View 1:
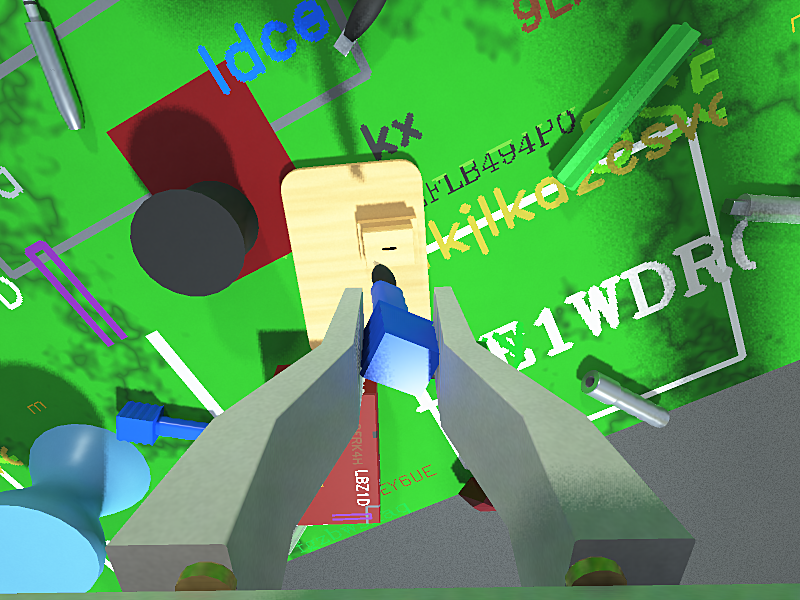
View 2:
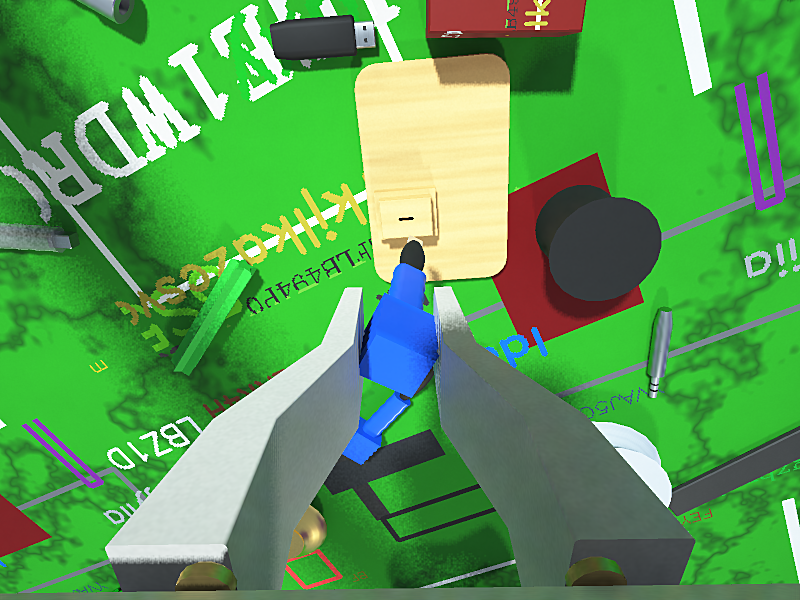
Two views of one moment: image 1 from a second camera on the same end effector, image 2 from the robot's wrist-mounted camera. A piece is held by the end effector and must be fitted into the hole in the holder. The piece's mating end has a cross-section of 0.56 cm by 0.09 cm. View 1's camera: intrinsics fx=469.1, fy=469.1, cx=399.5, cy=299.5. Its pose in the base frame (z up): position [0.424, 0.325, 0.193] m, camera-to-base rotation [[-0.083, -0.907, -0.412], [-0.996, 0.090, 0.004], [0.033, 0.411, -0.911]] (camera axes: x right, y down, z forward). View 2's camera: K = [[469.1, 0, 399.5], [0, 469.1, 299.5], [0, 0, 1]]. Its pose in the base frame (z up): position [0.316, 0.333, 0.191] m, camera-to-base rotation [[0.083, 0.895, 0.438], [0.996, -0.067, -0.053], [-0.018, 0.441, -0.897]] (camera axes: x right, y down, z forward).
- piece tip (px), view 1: [380, 264]
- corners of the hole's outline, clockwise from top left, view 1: [381, 247], [396, 246], [396, 249], [382, 250]
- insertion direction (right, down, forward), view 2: [0.02, -0.44, 0.90]
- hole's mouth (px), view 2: [406, 218]
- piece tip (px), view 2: [415, 239]
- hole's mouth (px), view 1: [389, 248]
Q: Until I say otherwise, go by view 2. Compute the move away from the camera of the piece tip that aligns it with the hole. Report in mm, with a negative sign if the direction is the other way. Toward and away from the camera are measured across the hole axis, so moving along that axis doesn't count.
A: -1
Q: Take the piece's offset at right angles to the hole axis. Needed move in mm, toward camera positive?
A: 1 mm
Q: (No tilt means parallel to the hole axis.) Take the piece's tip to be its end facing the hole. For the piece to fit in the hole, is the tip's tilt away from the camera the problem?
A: No
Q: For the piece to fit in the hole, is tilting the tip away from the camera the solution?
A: Yes
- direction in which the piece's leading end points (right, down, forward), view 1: [-0.11, -0.36, 0.93]
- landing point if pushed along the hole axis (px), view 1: [380, 246]
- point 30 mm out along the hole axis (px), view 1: [390, 276]
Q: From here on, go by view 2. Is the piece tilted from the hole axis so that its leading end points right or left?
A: right
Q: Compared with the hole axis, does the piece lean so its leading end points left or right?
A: right
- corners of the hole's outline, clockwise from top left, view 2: [398, 218], [413, 216], [413, 219], [398, 221]
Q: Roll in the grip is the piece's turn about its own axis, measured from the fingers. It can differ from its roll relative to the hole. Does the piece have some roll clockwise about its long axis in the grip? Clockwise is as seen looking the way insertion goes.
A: yes
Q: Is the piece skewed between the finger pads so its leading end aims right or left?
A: right
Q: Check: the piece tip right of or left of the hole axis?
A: right
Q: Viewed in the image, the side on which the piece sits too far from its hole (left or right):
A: Right
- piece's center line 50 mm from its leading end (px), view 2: [403, 312]
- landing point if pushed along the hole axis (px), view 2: [415, 221]
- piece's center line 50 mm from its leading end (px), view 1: [393, 321]
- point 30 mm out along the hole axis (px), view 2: [405, 245]
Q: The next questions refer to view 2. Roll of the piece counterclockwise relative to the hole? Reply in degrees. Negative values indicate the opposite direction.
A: -31
